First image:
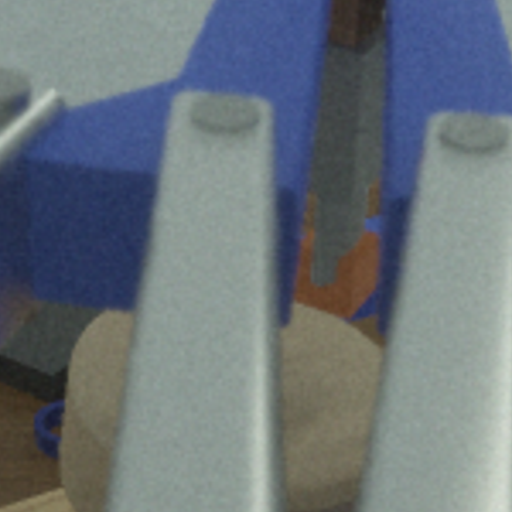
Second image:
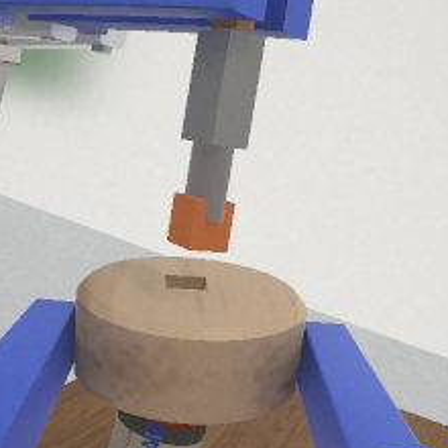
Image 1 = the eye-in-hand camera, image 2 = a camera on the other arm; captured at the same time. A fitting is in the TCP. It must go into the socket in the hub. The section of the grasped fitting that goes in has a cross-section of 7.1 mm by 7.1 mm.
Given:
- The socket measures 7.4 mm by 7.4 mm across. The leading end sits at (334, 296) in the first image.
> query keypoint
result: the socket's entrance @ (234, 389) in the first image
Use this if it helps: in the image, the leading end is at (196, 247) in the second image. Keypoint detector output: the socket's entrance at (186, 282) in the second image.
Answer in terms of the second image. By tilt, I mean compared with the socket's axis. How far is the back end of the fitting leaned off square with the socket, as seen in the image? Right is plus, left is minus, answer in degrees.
4.1°
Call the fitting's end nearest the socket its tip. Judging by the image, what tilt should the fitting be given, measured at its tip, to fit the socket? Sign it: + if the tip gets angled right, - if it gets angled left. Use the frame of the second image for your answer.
4.1°
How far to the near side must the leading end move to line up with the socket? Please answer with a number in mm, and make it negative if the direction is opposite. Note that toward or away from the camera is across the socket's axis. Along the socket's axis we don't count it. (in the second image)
-12
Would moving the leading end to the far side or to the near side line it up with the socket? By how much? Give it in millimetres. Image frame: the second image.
far side, 12 mm
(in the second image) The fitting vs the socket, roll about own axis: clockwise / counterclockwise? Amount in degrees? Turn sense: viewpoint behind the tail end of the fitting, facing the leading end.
counterclockwise, 26.9°
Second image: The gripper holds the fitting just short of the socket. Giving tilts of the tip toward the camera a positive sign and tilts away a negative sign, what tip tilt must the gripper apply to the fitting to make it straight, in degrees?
-6.7°
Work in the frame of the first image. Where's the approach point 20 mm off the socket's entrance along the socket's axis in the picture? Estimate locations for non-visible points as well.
(264, 249)
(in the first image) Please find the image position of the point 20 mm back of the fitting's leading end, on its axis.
(346, 148)
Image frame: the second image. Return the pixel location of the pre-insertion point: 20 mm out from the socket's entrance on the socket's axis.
(195, 170)
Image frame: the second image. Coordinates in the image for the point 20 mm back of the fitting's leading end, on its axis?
(217, 121)
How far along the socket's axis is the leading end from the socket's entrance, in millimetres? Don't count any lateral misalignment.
10 mm
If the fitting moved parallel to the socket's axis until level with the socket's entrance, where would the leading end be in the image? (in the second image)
(191, 306)
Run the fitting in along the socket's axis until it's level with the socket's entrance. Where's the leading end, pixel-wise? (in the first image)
(318, 360)
